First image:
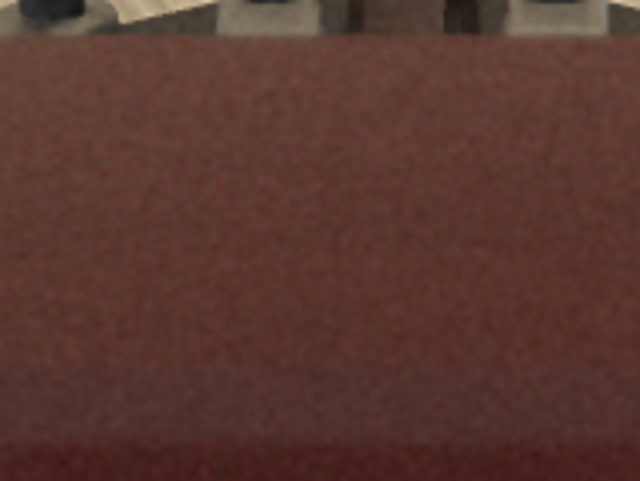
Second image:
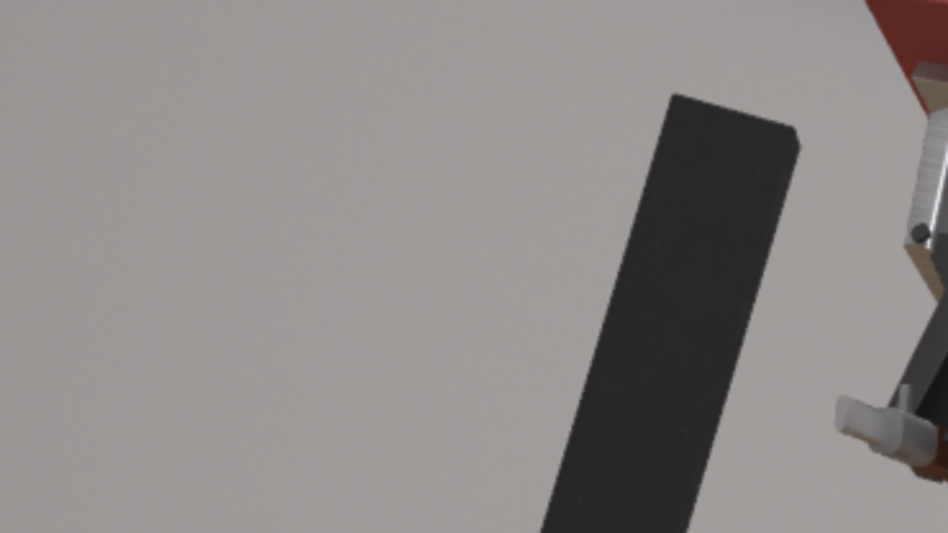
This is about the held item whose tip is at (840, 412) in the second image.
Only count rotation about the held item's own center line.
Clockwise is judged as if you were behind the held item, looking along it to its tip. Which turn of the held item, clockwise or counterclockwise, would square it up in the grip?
counterclockwise

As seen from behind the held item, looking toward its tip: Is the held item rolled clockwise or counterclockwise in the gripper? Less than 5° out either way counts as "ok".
clockwise
